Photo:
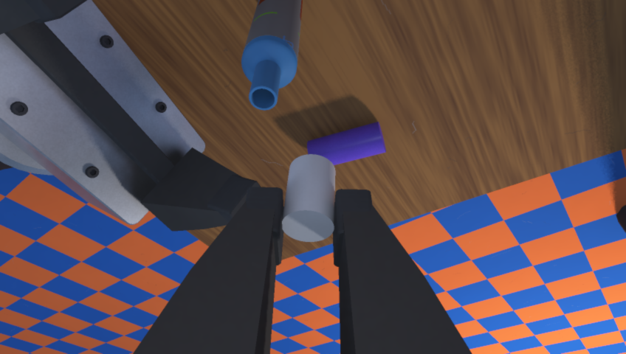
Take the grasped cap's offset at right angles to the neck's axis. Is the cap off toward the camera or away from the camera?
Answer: away from the camera
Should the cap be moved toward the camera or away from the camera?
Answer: toward the camera
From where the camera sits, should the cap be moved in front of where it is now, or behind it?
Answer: in front
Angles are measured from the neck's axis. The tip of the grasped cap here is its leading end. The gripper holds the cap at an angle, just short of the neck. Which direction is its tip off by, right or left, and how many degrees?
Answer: Right, 2 degrees
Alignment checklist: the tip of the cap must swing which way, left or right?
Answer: left
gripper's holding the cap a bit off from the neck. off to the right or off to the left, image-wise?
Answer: to the right
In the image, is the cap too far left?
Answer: No
